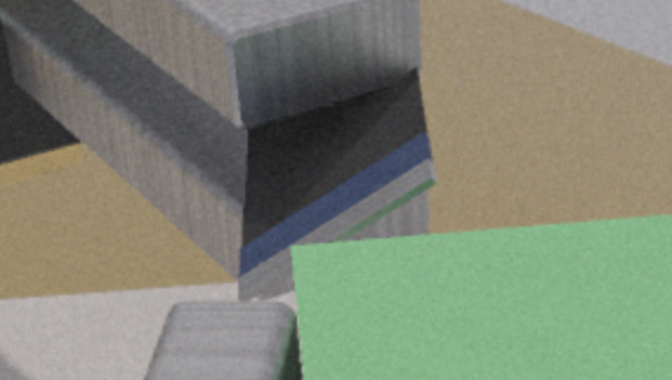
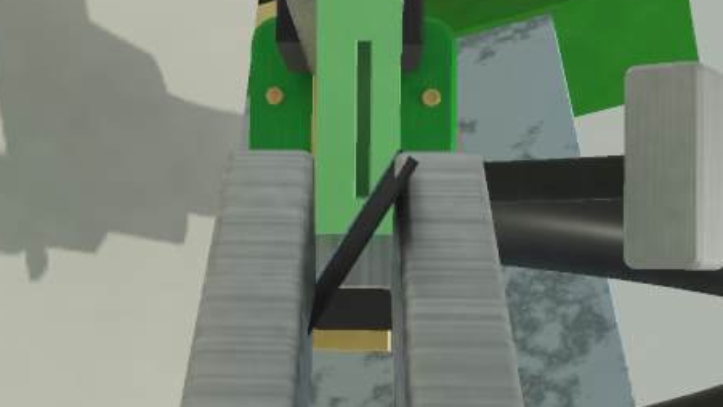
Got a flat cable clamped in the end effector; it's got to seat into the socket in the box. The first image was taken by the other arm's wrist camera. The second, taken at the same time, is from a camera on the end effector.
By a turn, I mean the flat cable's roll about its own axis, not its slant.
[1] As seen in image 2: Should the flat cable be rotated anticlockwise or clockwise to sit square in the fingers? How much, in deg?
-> Anticlockwise, 32°
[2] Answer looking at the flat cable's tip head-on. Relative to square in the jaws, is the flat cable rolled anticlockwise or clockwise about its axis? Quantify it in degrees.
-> Anticlockwise, 32°
